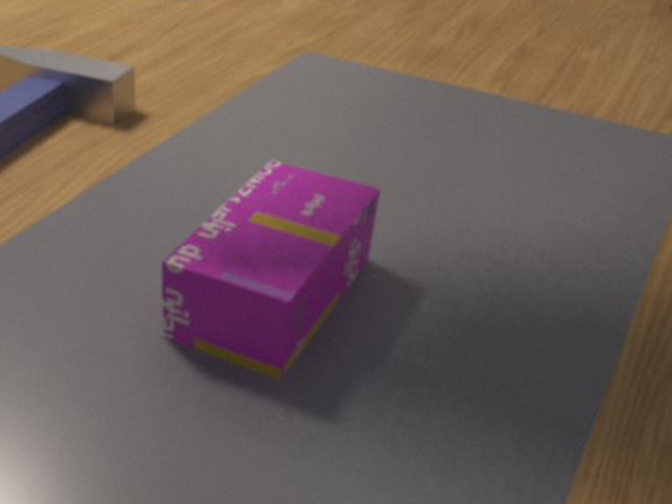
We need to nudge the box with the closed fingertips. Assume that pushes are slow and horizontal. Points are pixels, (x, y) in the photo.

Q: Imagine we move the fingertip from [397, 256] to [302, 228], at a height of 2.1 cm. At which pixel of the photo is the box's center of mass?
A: [275, 260]

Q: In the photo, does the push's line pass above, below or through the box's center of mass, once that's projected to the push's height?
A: Above it

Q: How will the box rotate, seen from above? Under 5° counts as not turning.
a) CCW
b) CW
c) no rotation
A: a
